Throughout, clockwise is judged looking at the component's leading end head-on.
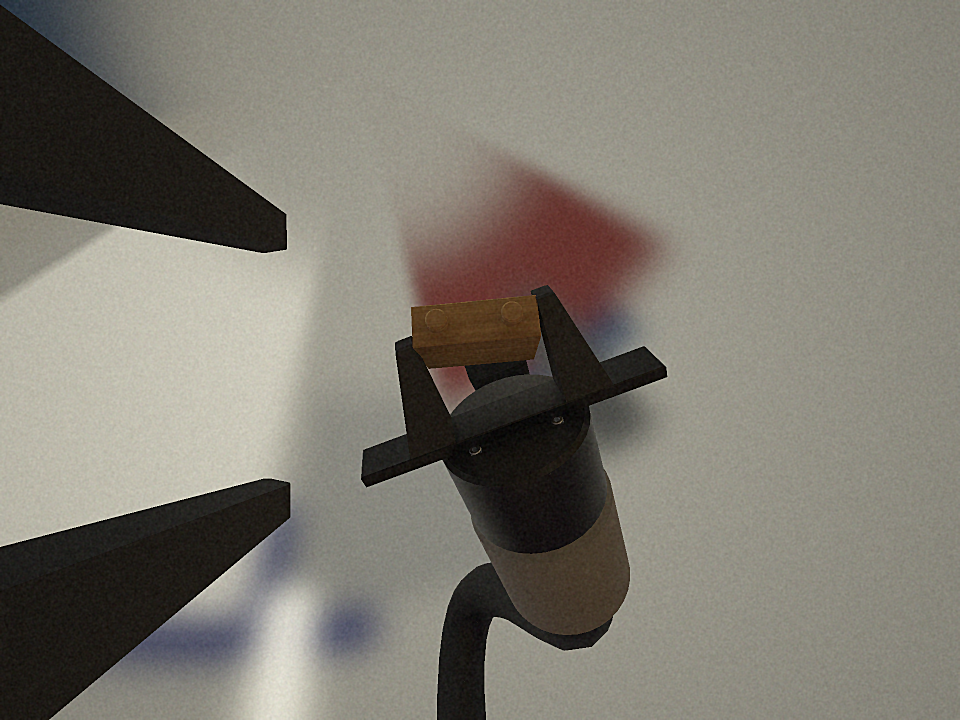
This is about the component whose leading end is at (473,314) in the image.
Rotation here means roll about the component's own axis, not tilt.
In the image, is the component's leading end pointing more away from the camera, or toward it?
Toward
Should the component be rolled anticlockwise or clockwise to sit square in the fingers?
Anticlockwise
